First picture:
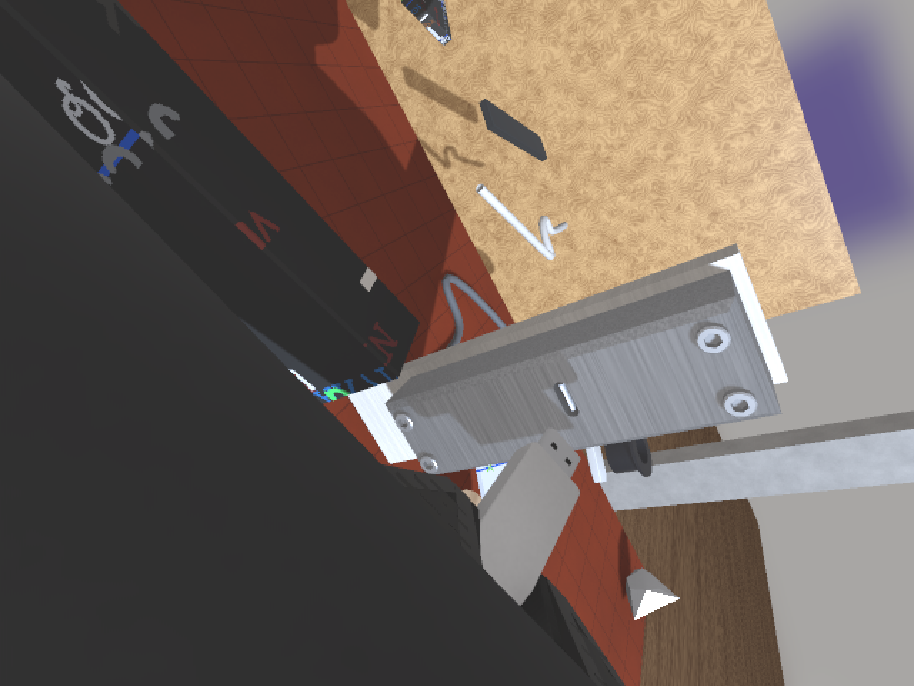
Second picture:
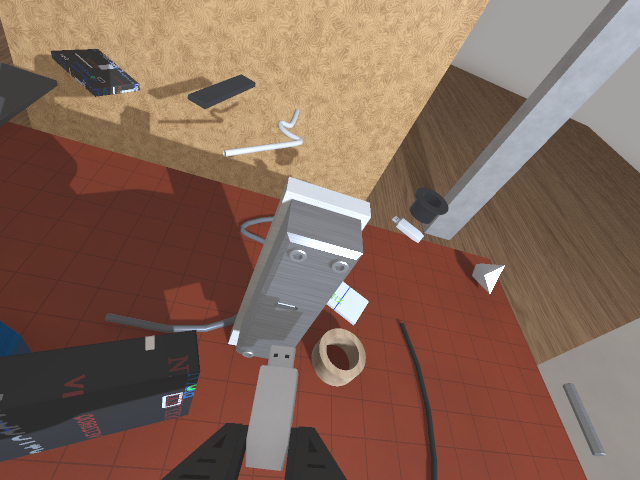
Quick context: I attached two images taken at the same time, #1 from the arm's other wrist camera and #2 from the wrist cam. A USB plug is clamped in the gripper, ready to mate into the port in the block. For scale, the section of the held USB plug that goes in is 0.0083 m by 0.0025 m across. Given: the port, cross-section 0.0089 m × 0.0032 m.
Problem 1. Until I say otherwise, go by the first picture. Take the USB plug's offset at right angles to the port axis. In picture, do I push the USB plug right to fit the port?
No

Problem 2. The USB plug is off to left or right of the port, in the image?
Right

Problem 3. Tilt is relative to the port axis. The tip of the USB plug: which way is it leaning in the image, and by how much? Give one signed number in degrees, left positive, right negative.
-7°

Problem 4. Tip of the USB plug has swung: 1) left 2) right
2

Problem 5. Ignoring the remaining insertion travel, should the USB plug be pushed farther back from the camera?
Yes.

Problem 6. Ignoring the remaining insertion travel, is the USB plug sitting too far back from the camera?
No.

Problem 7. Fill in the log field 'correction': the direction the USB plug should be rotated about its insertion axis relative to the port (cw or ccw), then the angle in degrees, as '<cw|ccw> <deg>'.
cw 19

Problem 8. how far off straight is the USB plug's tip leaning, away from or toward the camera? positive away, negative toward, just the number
-6°
